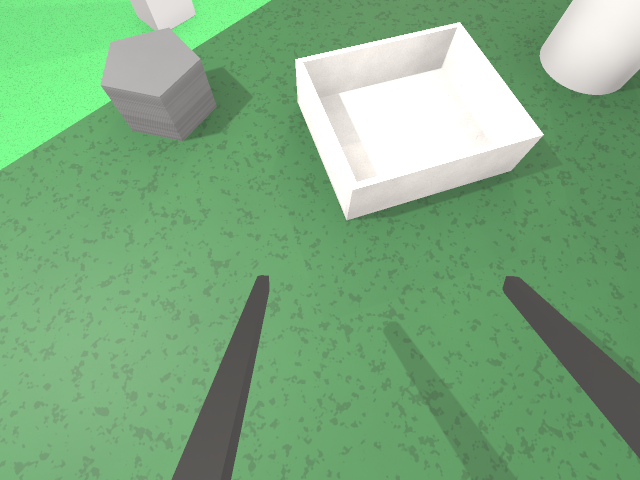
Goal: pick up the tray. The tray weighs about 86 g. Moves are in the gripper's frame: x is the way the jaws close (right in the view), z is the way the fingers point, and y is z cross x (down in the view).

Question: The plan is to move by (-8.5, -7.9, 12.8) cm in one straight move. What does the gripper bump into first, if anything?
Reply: Nothing
